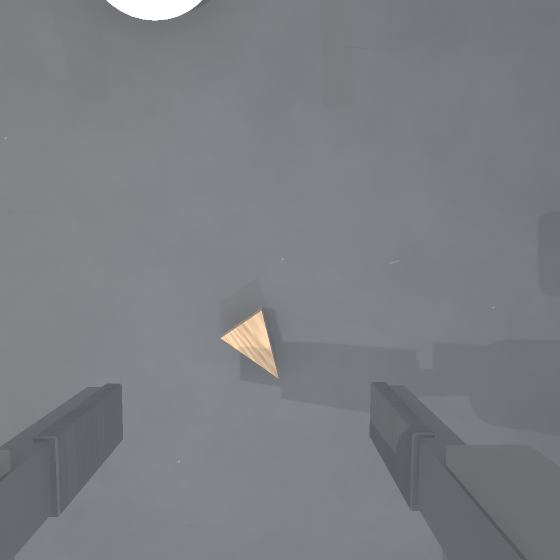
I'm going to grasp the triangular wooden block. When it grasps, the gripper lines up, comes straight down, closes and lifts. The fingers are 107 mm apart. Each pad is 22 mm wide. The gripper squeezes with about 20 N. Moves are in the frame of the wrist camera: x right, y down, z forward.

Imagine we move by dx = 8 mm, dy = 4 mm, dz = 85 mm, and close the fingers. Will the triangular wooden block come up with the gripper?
Yes.

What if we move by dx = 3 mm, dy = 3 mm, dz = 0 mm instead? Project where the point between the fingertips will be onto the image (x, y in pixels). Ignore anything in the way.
[254, 417]

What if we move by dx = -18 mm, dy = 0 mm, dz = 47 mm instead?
[224, 377]

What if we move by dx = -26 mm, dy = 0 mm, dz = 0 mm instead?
[188, 410]

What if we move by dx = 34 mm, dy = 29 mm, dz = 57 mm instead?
[312, 419]
